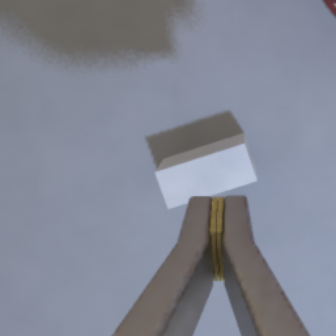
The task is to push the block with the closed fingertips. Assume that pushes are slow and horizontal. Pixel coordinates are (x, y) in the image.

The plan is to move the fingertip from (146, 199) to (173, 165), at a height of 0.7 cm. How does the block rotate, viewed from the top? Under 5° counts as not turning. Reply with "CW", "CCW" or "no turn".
CW
